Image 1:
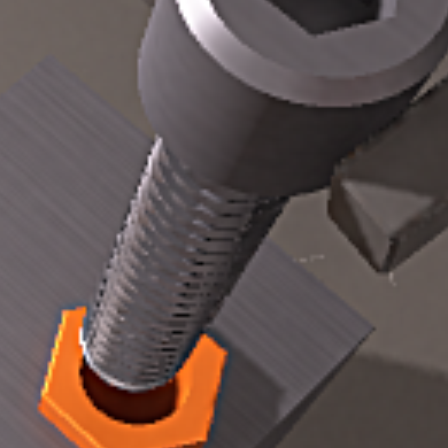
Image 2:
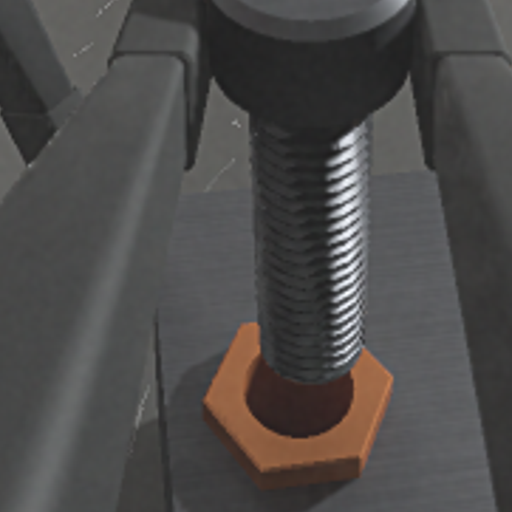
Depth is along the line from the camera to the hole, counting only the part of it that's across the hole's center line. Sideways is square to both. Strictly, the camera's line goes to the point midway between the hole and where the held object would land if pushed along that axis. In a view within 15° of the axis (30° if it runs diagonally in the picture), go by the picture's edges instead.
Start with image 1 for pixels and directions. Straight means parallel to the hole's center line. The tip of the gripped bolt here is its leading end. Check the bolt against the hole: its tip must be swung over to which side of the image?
Right

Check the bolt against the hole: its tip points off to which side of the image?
Left

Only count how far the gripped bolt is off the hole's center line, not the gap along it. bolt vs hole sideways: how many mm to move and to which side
2 mm, right
